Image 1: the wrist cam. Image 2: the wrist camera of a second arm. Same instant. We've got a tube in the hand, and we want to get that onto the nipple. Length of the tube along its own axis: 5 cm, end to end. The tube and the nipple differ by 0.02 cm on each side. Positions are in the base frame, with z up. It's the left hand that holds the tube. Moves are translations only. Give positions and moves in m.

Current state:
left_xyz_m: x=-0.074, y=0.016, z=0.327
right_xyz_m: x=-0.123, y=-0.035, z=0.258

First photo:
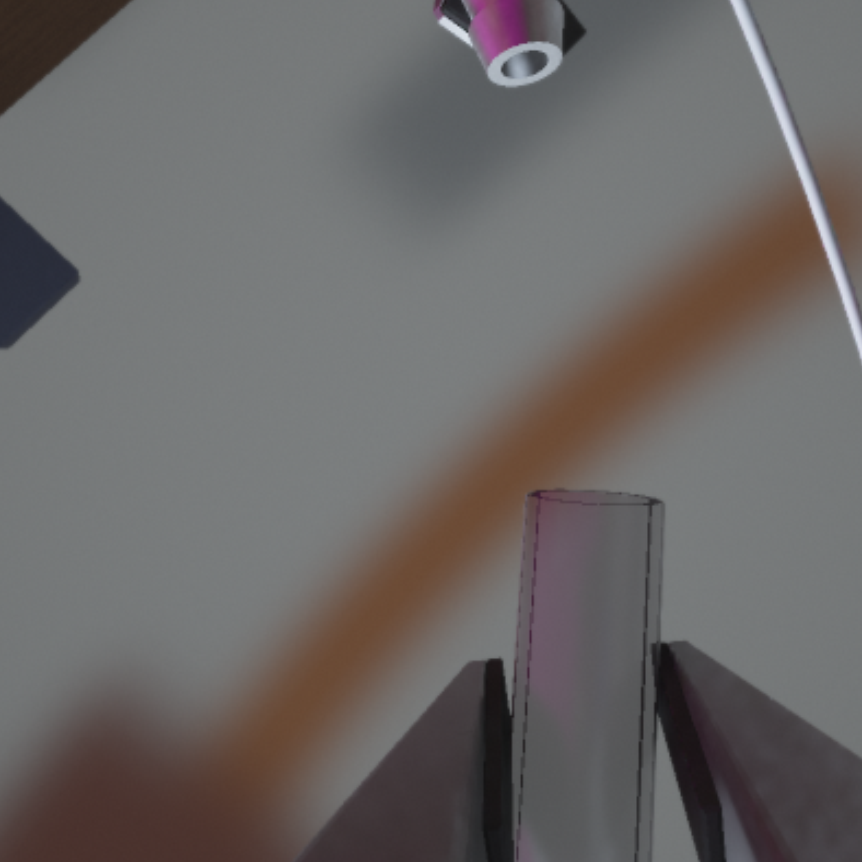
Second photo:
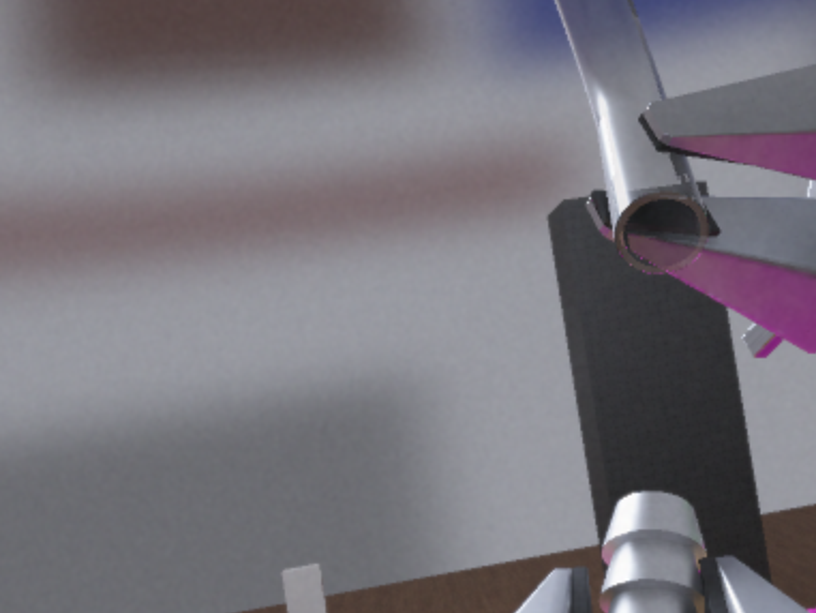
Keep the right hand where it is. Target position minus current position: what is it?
x=0.000, y=0.000, z=0.000
